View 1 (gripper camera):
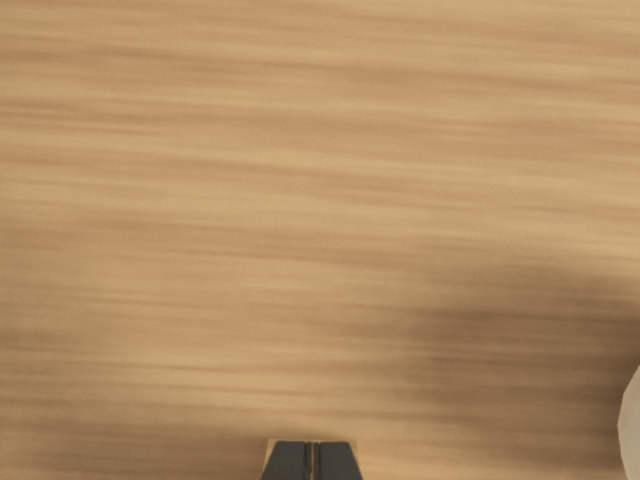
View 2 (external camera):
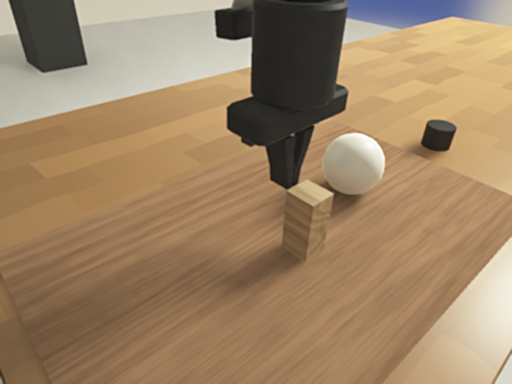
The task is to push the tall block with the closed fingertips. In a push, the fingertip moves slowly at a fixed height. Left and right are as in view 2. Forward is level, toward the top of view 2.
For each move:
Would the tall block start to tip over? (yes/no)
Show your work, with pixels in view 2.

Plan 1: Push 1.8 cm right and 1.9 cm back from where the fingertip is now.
Center of mass: [306, 221]
Path: [283, 181] to [304, 193]
The push is 6.5 cm up, and the edge of the base is 1.6 cm past the center of mass.
Tipping takes table friction over about 0.2, and most tables have more.
Answer: yes
